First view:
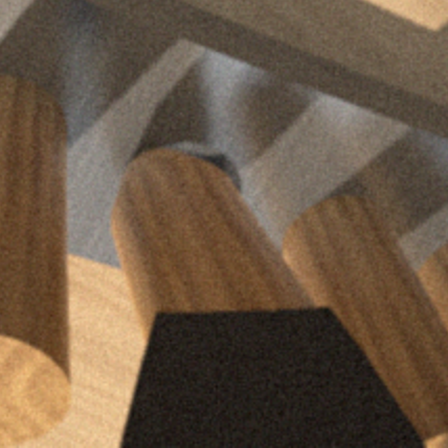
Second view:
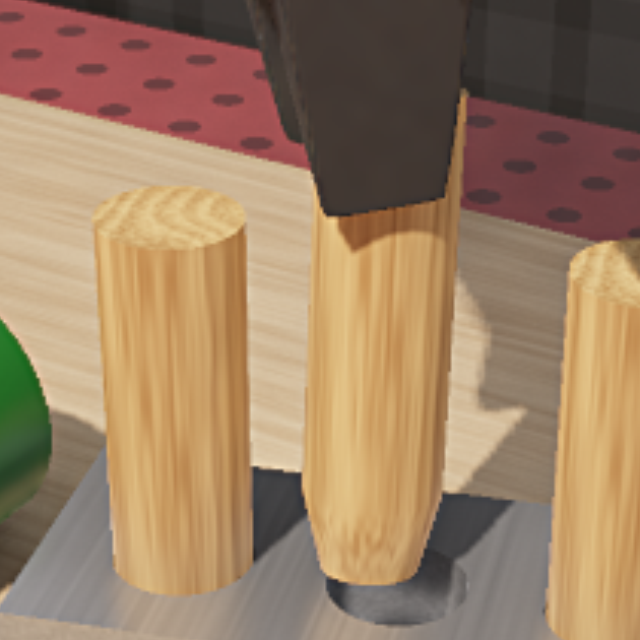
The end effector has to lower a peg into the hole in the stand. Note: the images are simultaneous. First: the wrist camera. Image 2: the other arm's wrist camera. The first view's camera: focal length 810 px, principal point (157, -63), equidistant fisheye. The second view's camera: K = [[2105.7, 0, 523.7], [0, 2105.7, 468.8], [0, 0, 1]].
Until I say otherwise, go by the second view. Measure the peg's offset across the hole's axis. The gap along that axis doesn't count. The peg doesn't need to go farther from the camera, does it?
No, it doesn't.
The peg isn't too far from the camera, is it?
Yes, it is.
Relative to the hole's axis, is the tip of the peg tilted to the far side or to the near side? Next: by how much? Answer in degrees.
12° to the near side
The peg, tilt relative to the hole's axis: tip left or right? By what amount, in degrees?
2° left
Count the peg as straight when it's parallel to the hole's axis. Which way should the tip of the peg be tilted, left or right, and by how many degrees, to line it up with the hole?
Right, 2 degrees
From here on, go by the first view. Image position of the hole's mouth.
(182, 193)
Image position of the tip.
(162, 186)
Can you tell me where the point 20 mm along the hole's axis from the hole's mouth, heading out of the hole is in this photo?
(202, 285)
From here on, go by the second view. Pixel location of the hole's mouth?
(397, 584)
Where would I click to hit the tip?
(368, 566)
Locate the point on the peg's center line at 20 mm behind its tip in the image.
(376, 413)
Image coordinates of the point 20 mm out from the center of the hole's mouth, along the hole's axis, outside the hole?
(400, 445)
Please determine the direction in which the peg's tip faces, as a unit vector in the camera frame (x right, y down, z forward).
[-0.07, 0.94, 0.33]
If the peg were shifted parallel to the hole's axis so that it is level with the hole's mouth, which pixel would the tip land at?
(368, 576)
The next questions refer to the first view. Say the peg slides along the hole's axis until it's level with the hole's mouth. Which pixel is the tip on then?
(160, 180)
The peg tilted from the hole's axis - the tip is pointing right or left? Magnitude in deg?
6° left
